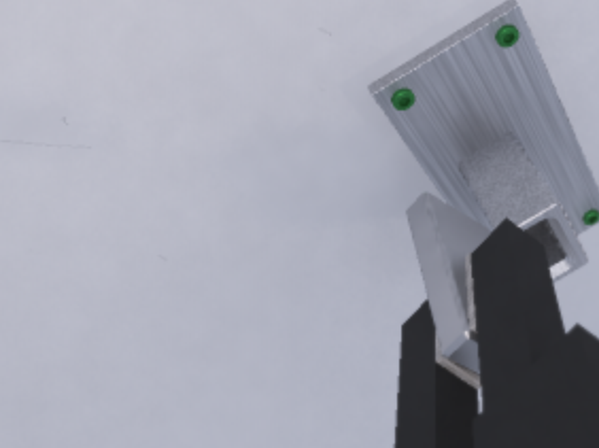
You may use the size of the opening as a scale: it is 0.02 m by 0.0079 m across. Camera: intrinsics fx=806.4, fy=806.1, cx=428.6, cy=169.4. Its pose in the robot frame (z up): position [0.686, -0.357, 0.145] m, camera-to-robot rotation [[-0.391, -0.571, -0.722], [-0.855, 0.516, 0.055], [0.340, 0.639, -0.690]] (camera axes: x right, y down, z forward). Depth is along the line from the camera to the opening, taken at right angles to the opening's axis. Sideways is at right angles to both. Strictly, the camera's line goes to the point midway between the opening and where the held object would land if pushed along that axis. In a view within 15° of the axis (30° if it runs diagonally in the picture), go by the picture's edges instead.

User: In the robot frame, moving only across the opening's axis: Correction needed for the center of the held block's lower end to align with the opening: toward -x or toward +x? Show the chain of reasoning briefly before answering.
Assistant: Move to the right ≈ 16.1 mm, along [-0.03, -1.00, 0.00]
Move further from the camera ≈ 32.0 mm, along [-1.00, 0.03, 0.00]
x: 16.1 × -0.03 + 32.0 × -1.0 = -32.5 mm
Final answer: -x
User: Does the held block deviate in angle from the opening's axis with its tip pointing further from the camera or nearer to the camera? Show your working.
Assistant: If it were straight, the held block would be seen about 50° from end-on
It's seen about 38° from end-on
Its rear end leans 50 - 38 = 12° nearer to the camera, so its tip points further from the camera
Final answer: Further
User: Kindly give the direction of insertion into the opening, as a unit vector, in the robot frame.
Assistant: [0.00, 0.00, -1.00]
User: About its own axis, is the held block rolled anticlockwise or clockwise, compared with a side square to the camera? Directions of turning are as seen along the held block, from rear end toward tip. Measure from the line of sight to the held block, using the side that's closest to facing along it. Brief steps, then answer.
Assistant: Across its tip, its midline runs from (439, 228) to (455, 211)
Square to the camera, that would run from (435, 223) to (459, 215)
So it's rolled about 35° anticlockwise
Final answer: Anticlockwise
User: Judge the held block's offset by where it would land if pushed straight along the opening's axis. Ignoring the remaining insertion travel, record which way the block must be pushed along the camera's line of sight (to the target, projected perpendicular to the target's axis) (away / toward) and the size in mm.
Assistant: Away, 32.0 mm
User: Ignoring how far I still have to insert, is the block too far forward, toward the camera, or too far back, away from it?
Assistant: It's too far forward.
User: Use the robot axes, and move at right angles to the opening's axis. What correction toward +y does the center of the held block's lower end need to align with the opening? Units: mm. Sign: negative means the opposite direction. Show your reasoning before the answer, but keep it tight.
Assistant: Move to the right ≈ 16.1 mm, along [-0.03, -1.00, 0.00]
Move further from the camera ≈ 32.0 mm, along [-1.00, 0.03, 0.00]
y: 16.1 × -1.0 + 32.0 × 0.03 = -15.1 mm
Final answer: -15.1
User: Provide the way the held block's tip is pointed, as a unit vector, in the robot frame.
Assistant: [-0.23, -0.08, -0.97]
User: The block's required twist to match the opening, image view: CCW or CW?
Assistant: CW
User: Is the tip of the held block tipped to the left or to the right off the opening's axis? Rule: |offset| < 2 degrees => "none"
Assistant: Right
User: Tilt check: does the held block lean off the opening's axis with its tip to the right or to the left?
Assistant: Right
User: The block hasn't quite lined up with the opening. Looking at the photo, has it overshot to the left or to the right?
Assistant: It has overshot to the left.
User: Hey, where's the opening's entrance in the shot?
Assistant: (546, 251)
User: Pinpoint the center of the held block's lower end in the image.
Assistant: (447, 219)
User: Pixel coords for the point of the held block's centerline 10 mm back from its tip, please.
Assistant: (456, 248)
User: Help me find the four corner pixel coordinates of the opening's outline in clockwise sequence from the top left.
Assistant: (520, 238), (549, 221), (571, 262), (544, 278)
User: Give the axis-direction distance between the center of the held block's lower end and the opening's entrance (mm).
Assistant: 2.3
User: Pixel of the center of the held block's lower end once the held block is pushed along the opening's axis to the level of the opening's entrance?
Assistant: (443, 212)
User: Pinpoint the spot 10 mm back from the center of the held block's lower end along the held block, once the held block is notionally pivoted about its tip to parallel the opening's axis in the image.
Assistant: (464, 252)
